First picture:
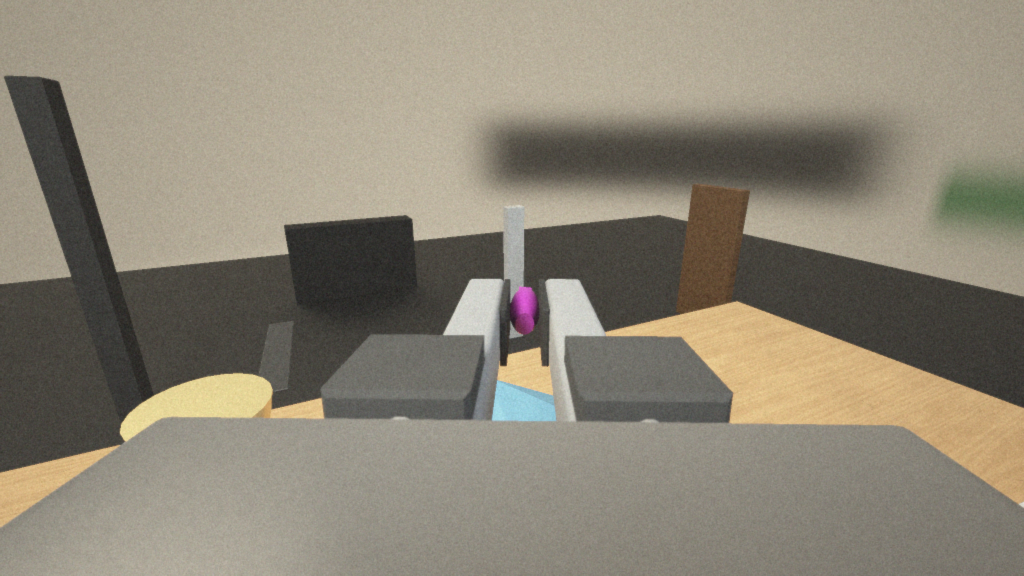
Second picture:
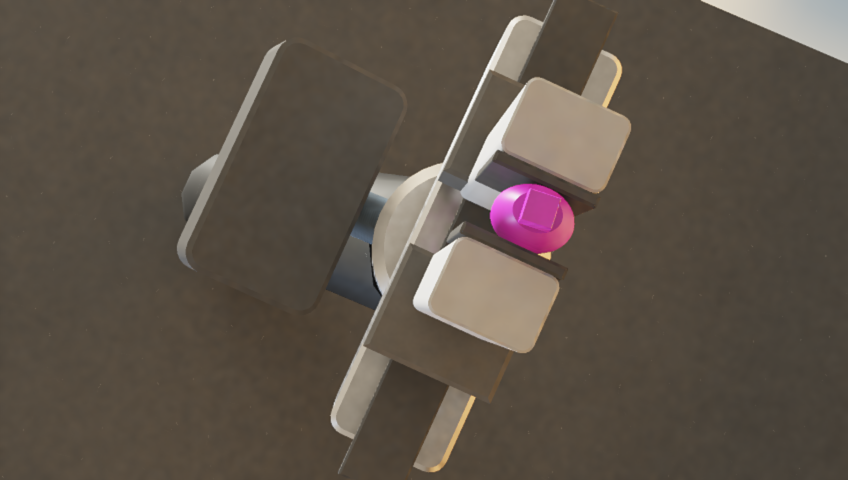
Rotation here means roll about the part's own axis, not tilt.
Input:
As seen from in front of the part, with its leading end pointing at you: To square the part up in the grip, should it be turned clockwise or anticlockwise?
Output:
clockwise

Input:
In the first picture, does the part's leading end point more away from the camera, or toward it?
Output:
away

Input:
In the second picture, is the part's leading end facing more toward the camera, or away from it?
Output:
toward
